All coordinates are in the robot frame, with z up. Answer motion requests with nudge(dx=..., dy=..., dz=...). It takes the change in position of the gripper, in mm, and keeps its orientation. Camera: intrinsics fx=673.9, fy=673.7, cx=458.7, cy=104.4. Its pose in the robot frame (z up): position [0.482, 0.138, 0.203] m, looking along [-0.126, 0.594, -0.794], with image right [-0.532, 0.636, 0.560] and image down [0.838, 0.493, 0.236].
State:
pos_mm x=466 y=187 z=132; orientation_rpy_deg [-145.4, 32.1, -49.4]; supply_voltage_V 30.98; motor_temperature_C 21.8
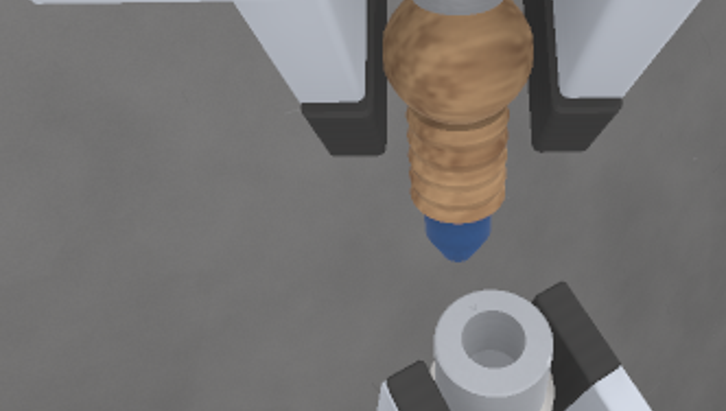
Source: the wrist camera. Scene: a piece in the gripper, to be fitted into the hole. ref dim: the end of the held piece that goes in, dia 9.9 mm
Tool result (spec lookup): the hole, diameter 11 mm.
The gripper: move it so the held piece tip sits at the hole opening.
nudge(dx=10, dy=18, dz=-1)
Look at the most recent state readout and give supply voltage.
30.98 V
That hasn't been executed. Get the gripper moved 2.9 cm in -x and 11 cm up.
nudge(dx=-29, dy=0, dz=110)
